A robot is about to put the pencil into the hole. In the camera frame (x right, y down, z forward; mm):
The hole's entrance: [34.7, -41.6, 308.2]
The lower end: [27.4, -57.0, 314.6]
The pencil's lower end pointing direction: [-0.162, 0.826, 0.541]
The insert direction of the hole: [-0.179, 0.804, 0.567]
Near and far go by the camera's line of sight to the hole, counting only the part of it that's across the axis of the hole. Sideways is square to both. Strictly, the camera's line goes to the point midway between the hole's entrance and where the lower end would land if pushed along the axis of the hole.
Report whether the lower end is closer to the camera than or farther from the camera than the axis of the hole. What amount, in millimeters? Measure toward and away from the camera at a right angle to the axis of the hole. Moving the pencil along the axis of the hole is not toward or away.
Farther, 12 mm
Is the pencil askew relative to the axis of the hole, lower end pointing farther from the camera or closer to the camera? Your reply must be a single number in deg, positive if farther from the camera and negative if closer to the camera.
-2
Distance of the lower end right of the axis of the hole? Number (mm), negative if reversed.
-11
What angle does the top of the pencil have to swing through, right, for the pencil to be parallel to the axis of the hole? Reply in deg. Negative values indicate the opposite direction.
1
